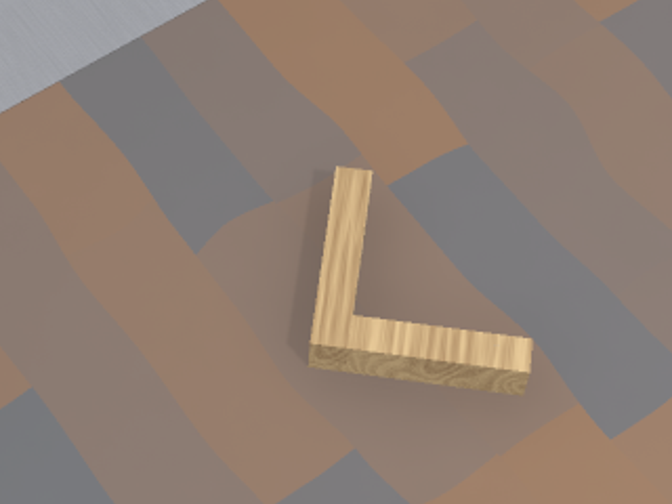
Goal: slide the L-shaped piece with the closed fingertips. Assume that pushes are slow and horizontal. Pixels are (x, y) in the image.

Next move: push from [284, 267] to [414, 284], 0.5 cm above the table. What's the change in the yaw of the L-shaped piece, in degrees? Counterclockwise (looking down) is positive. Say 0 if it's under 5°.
-34
